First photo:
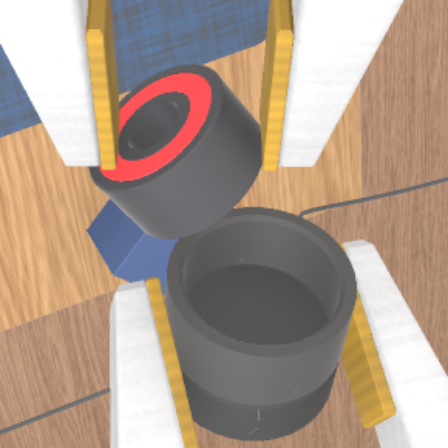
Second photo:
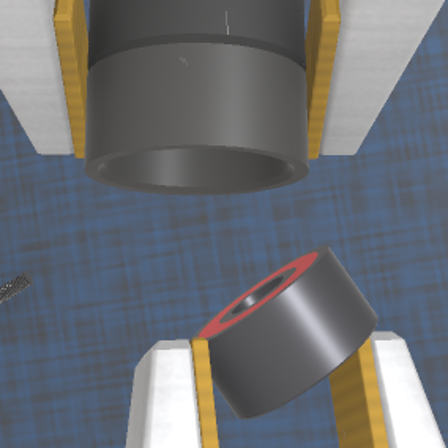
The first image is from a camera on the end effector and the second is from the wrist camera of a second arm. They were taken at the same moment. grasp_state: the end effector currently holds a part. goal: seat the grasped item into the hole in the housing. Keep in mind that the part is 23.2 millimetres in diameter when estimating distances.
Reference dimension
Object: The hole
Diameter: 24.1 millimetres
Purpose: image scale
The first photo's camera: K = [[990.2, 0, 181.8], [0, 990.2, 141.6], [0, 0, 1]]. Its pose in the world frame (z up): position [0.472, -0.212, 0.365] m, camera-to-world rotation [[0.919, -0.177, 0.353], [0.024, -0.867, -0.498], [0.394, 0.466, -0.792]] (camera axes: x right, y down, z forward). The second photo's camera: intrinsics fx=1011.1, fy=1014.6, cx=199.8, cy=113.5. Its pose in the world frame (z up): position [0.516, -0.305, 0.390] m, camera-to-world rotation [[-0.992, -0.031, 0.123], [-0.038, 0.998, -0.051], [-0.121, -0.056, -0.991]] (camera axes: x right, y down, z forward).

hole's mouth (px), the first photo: (261, 276)
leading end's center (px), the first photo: (197, 173)
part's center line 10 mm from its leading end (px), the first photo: (158, 131)
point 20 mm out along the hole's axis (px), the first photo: (277, 184)
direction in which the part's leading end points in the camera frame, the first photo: [0.56, 0.62, 0.55]
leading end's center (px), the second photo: (257, 295)
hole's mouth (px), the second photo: (196, 172)
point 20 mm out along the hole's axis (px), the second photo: (195, 331)
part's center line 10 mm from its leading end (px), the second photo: (300, 356)
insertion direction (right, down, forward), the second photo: [0.00, -0.96, 0.28]
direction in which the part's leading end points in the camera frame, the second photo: [-0.57, -0.82, 0.05]
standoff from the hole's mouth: 0.015 m
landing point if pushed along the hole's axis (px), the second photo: (256, 188)
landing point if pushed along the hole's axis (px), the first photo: (191, 239)

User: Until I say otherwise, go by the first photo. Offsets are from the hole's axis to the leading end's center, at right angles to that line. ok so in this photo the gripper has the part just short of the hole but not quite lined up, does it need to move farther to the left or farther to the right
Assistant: farther to the right

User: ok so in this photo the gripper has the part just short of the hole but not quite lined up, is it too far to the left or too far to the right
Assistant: too far to the left

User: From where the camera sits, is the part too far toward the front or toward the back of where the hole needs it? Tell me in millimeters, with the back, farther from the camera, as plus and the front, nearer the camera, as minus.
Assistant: +6 mm

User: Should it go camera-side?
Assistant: Yes.

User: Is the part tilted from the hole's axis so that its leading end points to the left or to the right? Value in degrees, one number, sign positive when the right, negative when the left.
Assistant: 37

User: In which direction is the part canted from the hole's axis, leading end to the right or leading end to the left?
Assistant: right

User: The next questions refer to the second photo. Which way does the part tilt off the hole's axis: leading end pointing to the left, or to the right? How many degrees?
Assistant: 35 deg left

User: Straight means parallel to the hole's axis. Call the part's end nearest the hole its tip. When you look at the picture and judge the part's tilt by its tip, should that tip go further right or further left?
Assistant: The tip should go further right.
